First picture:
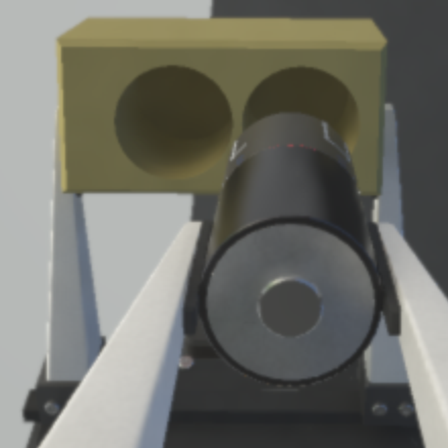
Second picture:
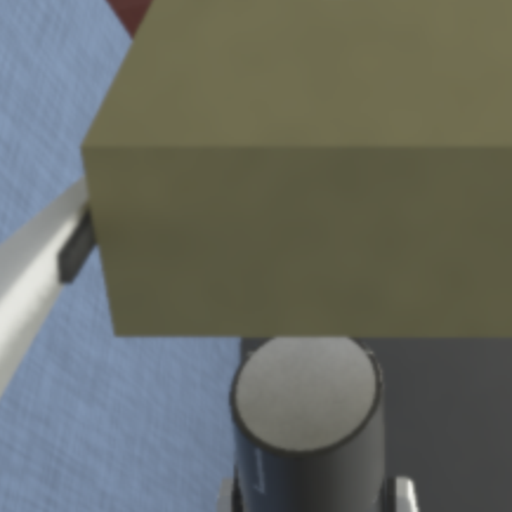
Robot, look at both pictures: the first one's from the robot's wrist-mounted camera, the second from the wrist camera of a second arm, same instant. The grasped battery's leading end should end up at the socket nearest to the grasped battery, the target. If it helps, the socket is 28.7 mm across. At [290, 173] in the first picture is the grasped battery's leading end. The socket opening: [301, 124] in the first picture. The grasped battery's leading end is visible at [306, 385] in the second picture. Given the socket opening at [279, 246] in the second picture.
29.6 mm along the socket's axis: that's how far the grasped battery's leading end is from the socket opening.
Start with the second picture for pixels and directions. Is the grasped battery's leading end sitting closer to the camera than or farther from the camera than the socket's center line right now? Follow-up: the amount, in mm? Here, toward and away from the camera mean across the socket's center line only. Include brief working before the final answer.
The second picture: tip at [306, 385], socket at [279, 246]
The first picture: tip at [290, 173], socket at [301, 124]
Let g be the gap along the axis, d the offset away from the second picture's camera, and s the offset to the right in the second picture
s ≈ 2.8 mm
In the second picture it looks 22.7 mm out along the axis: 0.73 g - 0.69 d + 0.01 s = 22.7
In the first picture it looks 9.7 mm out along the axis: 0.3 g - 0.92 d - 0.24 s = 9.7
Solving: g = 29.5 mm, d = -1.7 mm
=> closer, 1.7 mm

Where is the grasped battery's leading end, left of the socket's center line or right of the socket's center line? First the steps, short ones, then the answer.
Tip at [306, 385], socket at [279, 246]
Gap along the axis ≈ 29.6 mm
Pushed straight in, it lands at [298, 252]
Its miss has a component of 18.3 px right
Scale that way ≈ 6.48 px/mm
Offset = 18.3 / 6.48 = 2.8 mm
=> right
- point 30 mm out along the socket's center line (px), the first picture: [305, 168]
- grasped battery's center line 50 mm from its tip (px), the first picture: [290, 303]
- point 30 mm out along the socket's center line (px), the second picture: [289, 380]
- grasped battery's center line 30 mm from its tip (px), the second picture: [314, 499]
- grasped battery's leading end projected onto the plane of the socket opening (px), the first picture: [288, 129]
